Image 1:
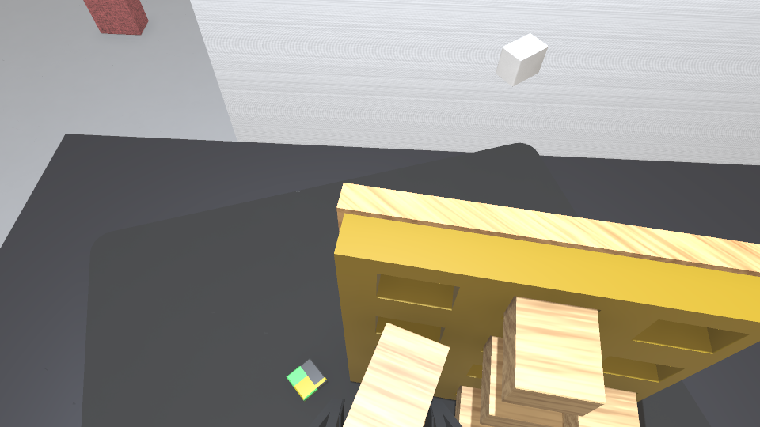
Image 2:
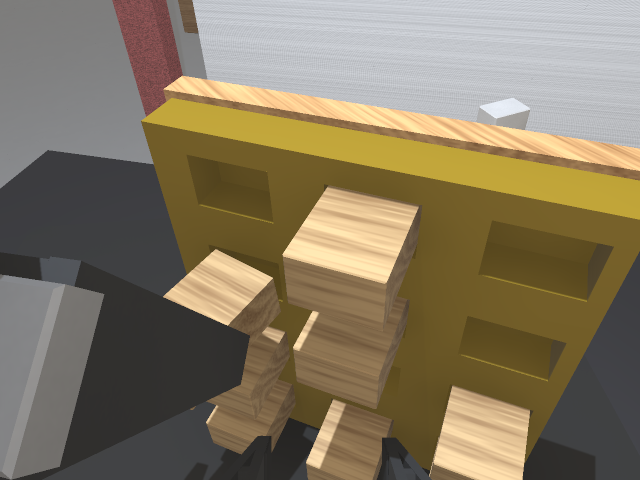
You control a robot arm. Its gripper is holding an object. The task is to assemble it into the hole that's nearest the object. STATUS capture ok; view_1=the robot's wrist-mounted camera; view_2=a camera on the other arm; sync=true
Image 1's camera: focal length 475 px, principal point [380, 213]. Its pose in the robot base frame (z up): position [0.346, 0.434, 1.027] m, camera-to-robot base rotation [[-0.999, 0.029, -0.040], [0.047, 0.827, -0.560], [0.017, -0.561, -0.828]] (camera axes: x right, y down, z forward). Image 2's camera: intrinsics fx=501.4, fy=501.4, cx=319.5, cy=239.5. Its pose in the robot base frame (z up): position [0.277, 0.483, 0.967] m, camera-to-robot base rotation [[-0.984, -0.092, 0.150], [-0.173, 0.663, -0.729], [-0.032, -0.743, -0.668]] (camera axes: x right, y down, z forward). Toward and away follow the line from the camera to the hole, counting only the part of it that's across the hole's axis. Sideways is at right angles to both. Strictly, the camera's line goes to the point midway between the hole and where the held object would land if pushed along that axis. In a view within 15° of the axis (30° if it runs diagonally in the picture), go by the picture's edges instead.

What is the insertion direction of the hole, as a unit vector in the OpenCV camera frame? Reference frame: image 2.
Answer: [0.38, -0.63, 0.68]

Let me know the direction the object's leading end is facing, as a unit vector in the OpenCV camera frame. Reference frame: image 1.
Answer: [0.39, -0.80, 0.46]

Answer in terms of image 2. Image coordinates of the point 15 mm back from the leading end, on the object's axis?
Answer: [219, 309]

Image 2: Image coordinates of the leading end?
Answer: [248, 279]

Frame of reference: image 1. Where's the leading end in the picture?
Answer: [417, 340]

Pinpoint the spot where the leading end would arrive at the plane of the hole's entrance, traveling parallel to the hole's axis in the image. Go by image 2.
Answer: [255, 271]

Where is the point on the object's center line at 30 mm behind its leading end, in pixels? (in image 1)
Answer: [388, 415]

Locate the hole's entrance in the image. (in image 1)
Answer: [408, 330]

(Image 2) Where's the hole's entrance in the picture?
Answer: [246, 273]

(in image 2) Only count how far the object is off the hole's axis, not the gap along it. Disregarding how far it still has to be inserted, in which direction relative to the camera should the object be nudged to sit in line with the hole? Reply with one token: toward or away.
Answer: away

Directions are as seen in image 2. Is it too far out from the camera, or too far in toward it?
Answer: Too far in toward the camera, 4.2 mm.

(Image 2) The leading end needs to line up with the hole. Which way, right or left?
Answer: left

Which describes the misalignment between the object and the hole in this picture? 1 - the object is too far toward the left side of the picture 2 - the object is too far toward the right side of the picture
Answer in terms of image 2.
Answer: 2

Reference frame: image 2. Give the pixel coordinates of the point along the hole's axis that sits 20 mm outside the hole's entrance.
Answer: [216, 314]

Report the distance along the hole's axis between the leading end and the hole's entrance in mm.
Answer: 4.5 mm

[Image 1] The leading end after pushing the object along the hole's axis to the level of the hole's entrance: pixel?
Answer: [418, 330]

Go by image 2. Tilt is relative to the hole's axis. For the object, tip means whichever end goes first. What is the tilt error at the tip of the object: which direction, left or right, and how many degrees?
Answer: Right, 9°

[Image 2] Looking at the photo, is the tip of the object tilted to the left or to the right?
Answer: To the right.

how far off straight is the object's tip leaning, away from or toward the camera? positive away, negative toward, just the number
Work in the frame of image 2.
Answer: -10°

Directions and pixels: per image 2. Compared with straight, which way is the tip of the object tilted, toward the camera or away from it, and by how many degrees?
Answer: Toward the camera, 10°

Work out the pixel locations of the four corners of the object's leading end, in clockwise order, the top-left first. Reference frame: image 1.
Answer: [387, 321], [450, 347], [446, 358], [387, 335]
